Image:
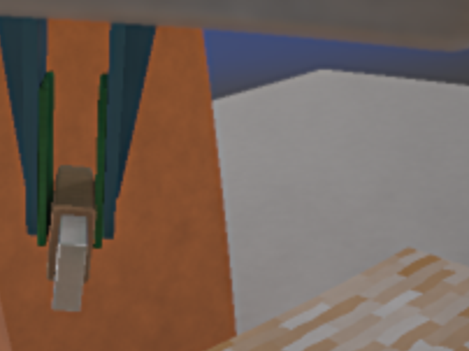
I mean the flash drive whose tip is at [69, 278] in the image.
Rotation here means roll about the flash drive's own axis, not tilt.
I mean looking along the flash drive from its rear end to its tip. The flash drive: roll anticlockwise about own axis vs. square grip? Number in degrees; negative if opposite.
4
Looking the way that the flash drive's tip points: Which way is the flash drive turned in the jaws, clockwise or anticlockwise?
Anticlockwise
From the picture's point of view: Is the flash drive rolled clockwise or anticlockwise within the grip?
Clockwise
